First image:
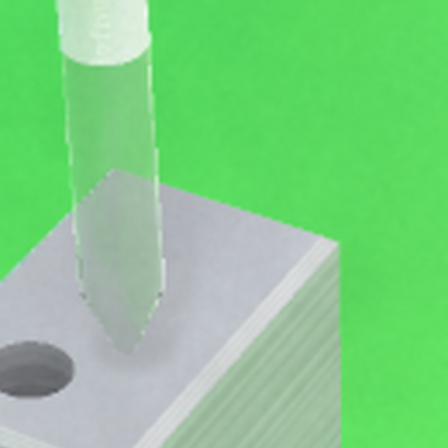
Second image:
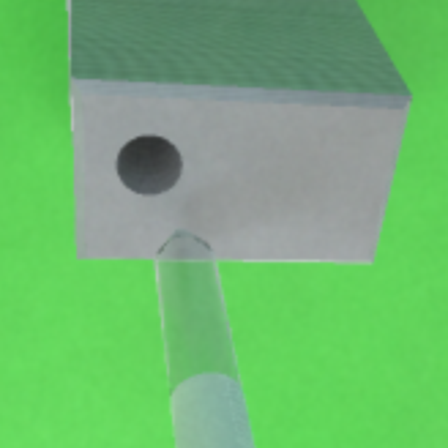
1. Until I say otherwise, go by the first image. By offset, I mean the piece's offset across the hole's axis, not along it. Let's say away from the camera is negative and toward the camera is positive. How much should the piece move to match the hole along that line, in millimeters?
-1.2 mm

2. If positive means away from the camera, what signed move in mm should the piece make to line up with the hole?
+1.2 mm

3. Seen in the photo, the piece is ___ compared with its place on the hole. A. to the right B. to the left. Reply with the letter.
A
